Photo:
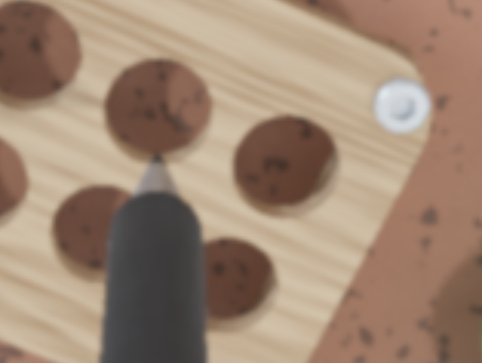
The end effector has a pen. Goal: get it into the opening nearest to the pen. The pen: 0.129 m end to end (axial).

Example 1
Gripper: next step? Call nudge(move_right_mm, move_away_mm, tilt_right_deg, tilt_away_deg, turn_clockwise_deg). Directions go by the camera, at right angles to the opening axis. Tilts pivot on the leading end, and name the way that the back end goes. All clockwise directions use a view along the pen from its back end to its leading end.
nudge(0.0, -0.7, 0, 0, 0)
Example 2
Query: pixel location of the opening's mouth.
[158, 112]
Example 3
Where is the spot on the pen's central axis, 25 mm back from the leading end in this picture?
[156, 235]
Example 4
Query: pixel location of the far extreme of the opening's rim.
[157, 166]
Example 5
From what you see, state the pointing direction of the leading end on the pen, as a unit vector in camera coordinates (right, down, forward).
[0.02, -0.52, 0.85]
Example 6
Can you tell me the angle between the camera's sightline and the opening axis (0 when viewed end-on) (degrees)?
18
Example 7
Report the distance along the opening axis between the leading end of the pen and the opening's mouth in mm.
15.0 mm
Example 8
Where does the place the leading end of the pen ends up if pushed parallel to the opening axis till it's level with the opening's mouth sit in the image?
[158, 118]
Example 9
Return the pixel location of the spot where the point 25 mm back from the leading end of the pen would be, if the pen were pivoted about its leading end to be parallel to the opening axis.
[156, 235]
